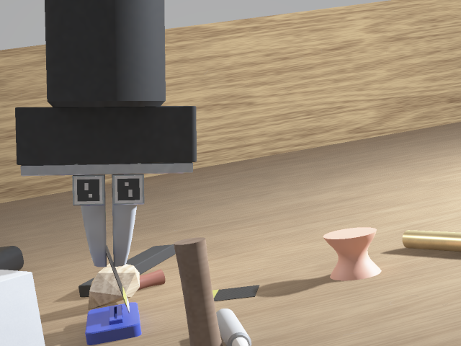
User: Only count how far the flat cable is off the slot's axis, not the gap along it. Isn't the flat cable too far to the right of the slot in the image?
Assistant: Yes
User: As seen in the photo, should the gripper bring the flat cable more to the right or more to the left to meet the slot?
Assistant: It should bring it more to the left.
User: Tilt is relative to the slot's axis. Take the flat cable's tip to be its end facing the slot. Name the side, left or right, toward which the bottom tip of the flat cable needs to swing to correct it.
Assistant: left
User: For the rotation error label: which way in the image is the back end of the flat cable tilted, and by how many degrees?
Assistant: Left, 11°
